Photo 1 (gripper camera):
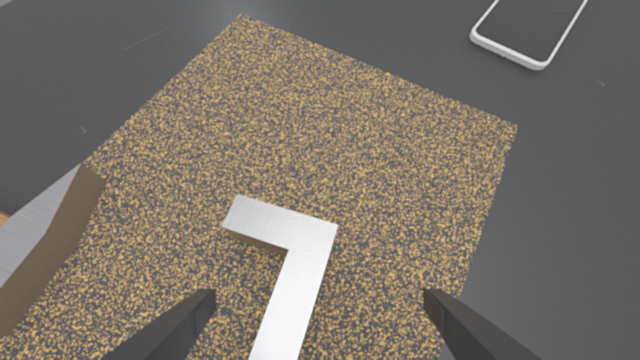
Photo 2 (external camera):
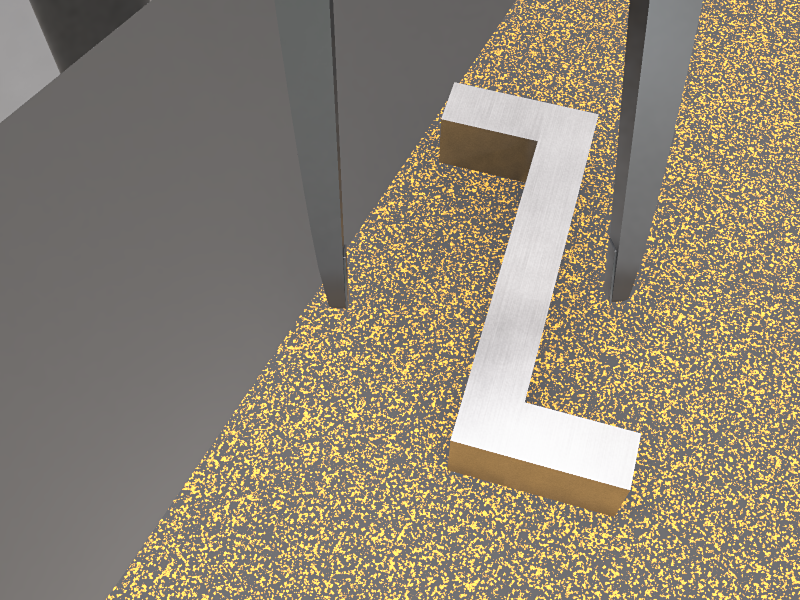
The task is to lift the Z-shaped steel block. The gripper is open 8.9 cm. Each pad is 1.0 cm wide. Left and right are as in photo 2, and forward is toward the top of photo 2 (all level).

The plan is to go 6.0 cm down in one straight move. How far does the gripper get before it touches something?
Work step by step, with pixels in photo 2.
Path of the gripper's tip: (477, 299) to (467, 375)
Height above the table: 5.6 cm to -0.4 cm
After 5.4 cm, a finger hits the table at (353, 364).
Answer: About 5.4 cm
